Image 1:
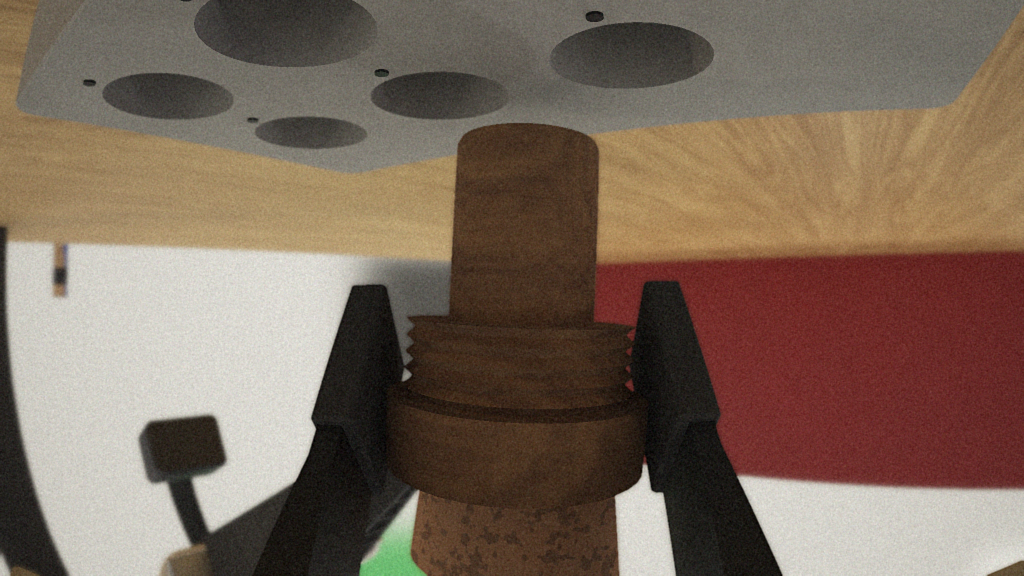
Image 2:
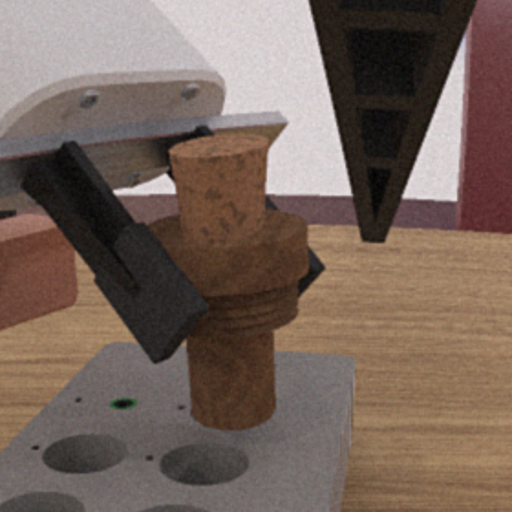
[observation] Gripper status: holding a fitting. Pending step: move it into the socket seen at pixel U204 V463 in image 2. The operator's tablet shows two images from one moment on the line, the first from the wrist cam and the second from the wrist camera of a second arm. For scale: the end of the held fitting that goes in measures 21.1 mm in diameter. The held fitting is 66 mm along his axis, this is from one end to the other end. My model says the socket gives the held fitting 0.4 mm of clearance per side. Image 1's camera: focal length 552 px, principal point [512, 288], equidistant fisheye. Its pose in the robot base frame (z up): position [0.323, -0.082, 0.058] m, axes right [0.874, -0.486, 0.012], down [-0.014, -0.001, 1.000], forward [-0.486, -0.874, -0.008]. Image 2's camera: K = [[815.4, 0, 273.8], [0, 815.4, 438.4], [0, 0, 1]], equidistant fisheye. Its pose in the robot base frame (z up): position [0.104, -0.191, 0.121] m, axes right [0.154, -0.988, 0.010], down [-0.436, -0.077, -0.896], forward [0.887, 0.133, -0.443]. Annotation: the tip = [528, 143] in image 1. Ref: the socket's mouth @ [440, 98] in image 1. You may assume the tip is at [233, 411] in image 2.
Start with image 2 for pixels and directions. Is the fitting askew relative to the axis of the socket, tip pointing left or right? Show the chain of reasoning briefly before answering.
Tip at [233, 411]
50 mm back along its center line: [223, 215]
If it were straight, that would be at [232, 213]
The difference has a component of 8.9 px left
At about 4.39 px/mm, that's 8.9 / 4.39 = 2.0 mm
Its tail end leans asin(2.0 / 50) = 2° that way, so its tip points right
Answer: Right
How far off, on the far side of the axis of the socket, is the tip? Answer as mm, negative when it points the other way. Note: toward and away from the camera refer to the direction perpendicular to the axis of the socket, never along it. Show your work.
Image 2: tip at [233, 411], socket at [204, 463]
Image 1: tip at [528, 143], socket at [440, 98]
Let g be the gap along the axis, d the offset away from image 2's camera, and s the offset to the right in image 2
s ≈ 7.6 mm
In image 2 it looks 12.6 mm out along the axis: 0.88 g + 0.47 d - 0.01 s = 12.6
In image 1 it looks 6.5 mm out along the axis: 0.94 g - 0.26 d + 0.22 s = 6.5
Solving: g = 8.3 mm, d = 11.4 mm
Answer: 11.4
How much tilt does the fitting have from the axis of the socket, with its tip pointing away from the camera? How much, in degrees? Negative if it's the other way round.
2
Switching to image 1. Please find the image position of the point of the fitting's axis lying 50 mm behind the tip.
[513, 476]
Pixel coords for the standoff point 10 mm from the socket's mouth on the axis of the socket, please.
[439, 159]
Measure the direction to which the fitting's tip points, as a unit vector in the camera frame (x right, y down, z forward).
[0.04, -1.00, 0.01]
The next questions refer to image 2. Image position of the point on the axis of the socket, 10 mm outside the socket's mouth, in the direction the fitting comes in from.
[203, 425]
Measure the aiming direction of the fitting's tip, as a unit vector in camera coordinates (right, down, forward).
[0.03, 0.88, 0.48]
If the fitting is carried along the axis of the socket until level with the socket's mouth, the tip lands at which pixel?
[234, 441]
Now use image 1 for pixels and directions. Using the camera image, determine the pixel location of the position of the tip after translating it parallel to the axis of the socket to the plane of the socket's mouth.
[527, 91]
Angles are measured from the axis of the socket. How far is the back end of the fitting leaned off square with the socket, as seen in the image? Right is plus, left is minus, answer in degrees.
-3°
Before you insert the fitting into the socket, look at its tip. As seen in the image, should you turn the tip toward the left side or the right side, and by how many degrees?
The left side, 3 degrees
